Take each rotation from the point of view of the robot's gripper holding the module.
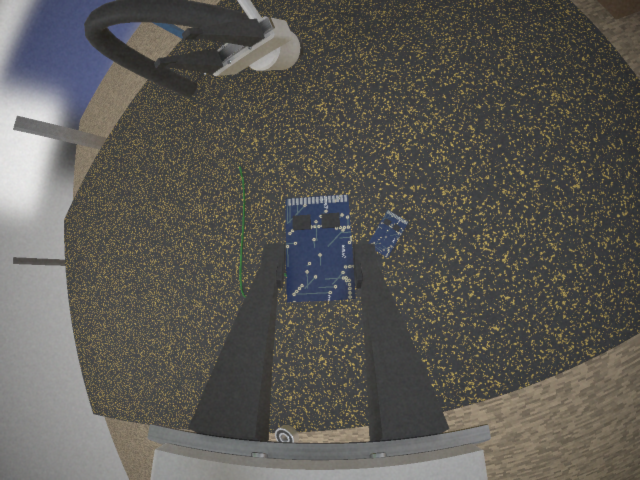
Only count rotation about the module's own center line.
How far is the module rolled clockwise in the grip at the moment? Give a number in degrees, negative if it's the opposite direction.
-4.4

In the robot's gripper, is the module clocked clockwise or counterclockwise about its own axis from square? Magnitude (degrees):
4.4° counterclockwise
